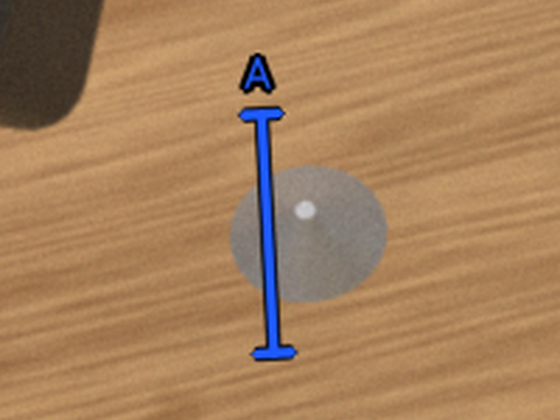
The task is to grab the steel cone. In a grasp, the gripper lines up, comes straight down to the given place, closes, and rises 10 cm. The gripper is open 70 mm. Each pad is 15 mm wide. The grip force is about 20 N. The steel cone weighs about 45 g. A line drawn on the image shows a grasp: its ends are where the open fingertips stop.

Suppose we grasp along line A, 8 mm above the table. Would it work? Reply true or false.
false
